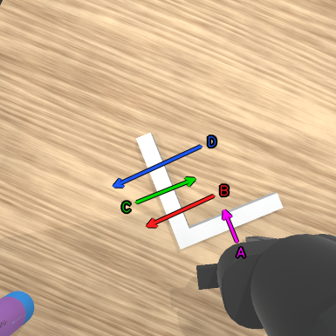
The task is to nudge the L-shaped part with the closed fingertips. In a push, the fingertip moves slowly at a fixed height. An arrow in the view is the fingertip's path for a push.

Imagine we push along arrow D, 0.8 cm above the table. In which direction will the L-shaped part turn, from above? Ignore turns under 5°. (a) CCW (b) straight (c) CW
a
